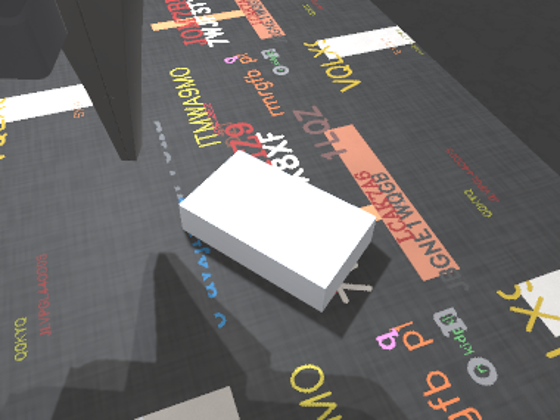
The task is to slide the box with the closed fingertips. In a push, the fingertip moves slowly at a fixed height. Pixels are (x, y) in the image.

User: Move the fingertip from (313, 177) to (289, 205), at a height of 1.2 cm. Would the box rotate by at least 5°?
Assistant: No.
